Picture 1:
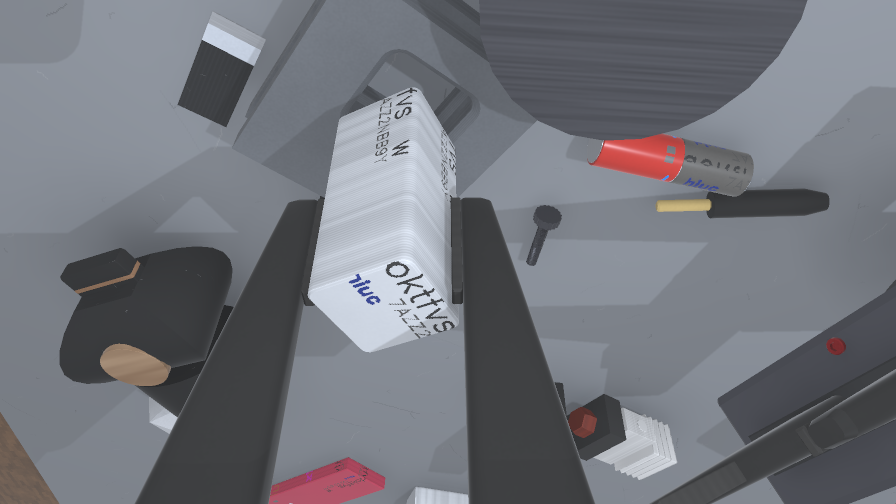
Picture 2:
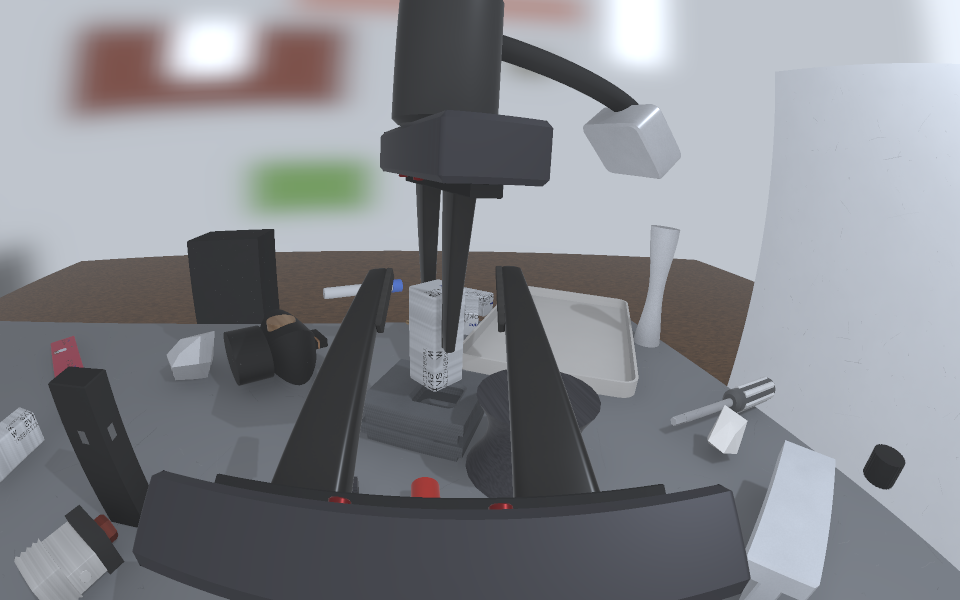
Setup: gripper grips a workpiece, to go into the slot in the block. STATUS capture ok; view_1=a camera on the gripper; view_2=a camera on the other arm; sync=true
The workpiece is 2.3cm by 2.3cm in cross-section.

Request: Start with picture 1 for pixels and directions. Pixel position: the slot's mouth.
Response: (409, 113)
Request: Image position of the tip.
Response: (398, 135)
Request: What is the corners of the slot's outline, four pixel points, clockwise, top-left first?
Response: (396, 51), (478, 106), (421, 167), (342, 121)
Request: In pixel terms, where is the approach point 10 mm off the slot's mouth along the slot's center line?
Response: (407, 136)
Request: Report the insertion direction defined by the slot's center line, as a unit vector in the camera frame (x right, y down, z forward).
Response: [0.02, -0.72, 0.69]
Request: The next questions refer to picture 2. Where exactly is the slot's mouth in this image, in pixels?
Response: (438, 392)
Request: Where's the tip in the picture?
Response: (436, 378)
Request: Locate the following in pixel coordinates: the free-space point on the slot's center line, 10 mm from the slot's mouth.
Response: (438, 377)
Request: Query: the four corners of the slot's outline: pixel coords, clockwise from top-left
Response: (426, 378), (465, 386), (451, 407), (409, 398)
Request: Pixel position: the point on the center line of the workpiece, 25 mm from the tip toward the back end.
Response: (436, 340)
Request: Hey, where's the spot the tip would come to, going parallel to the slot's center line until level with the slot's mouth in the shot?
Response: (435, 390)
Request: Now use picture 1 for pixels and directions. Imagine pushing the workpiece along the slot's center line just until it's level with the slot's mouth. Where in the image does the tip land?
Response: (400, 116)
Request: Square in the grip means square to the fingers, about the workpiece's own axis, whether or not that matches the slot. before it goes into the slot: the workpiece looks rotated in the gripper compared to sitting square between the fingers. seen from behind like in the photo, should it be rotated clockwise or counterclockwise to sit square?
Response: clockwise
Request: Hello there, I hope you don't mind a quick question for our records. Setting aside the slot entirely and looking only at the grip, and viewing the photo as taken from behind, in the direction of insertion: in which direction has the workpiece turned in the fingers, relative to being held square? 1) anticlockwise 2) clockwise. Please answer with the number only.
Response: 1
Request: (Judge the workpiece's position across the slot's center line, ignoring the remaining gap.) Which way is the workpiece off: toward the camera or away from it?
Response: Away from the camera, 1.2 mm.
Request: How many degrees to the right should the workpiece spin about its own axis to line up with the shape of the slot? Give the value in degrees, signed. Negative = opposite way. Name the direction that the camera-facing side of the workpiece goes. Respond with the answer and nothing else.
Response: -27
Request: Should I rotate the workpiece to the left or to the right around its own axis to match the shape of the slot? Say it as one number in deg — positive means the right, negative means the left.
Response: -27
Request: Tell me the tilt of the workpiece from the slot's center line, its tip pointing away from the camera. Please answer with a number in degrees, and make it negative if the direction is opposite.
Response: -1
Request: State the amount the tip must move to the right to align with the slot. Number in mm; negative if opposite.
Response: 2.2
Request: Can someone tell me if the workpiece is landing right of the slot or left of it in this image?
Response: It's landing left of it.
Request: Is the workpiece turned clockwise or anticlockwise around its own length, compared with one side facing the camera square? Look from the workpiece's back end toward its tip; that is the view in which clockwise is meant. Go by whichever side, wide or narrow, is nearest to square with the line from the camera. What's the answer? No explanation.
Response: Anticlockwise
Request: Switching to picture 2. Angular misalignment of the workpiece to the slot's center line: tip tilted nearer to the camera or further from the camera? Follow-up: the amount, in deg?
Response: 2 degrees further
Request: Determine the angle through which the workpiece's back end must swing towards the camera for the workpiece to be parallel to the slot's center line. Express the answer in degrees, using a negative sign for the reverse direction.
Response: -2
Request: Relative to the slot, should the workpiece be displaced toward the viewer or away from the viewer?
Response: Toward the viewer
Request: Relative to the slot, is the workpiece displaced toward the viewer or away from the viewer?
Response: Away from the viewer
